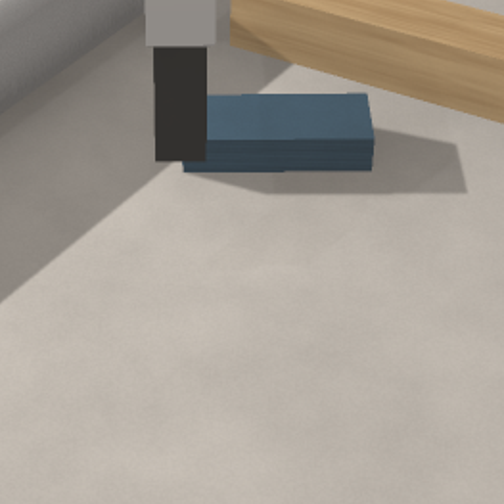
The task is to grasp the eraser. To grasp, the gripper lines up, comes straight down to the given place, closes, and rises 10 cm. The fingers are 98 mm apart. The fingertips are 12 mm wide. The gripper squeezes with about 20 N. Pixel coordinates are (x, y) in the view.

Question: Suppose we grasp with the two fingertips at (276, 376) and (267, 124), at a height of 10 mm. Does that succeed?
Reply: No.
